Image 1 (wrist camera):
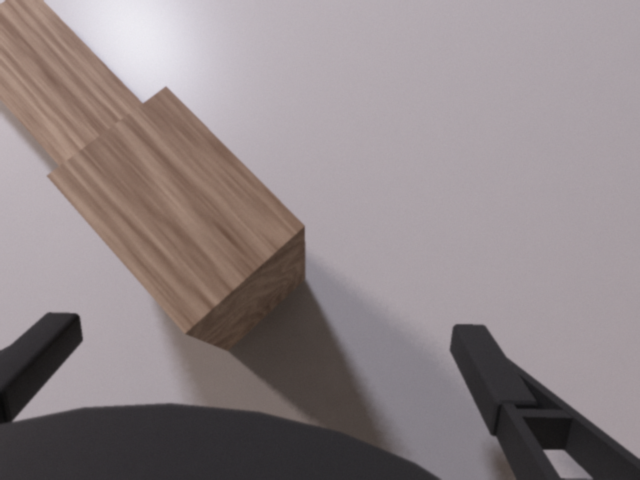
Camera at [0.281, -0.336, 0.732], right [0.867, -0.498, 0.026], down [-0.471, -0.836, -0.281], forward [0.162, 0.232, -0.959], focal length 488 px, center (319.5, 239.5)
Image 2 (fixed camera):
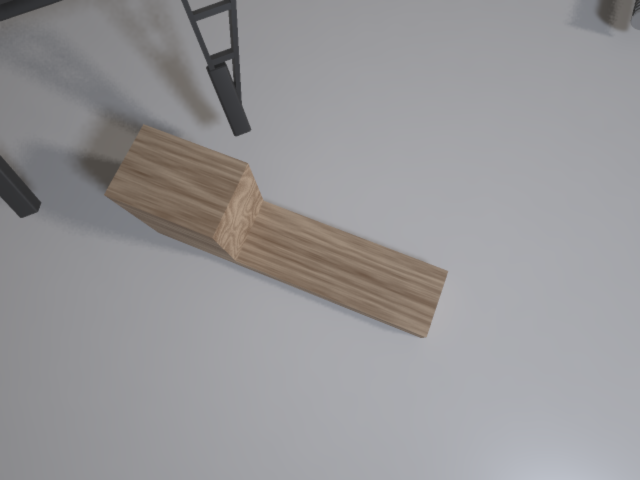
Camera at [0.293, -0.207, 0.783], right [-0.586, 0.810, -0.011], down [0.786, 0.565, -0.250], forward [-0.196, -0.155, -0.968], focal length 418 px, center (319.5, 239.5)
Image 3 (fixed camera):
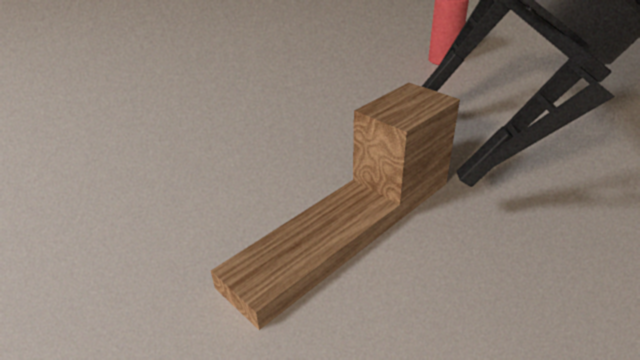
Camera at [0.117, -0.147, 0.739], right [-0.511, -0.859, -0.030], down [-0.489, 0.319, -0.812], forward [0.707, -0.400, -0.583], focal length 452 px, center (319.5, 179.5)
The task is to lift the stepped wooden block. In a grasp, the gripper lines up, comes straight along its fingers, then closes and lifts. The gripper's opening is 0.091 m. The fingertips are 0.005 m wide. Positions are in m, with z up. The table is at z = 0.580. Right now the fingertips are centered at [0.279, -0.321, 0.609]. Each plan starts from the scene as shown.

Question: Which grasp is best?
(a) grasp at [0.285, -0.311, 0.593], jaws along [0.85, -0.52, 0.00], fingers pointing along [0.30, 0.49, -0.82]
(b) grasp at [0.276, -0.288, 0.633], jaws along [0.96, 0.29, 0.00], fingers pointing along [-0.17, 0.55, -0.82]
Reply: (b)

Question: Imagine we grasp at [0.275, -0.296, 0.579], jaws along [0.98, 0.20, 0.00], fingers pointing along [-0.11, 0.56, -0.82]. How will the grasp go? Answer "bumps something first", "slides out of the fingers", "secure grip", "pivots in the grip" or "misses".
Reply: bumps something first

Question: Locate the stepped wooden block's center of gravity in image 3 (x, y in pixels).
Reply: [378, 176]

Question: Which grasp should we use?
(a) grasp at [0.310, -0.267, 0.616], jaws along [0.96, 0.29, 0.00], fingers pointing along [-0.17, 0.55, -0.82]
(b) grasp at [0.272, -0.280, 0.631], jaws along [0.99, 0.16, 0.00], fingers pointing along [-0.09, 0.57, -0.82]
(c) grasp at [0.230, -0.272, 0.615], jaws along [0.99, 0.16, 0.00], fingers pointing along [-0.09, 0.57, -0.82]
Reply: (b)

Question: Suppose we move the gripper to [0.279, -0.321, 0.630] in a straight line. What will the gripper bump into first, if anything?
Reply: Nothing

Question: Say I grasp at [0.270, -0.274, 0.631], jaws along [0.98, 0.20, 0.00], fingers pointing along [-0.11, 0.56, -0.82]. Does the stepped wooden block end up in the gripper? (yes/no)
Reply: yes

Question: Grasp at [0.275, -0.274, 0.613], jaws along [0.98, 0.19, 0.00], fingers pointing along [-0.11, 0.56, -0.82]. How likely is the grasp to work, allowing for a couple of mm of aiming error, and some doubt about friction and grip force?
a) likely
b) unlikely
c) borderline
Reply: a

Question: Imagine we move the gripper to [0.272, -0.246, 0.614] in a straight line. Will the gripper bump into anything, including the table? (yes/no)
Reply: no

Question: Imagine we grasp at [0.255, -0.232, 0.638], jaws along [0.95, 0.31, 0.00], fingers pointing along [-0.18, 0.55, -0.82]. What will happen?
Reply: The fingers miss it, and close on air.

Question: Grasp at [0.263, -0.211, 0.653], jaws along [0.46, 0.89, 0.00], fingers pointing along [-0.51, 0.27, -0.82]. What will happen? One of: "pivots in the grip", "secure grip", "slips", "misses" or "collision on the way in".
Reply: misses
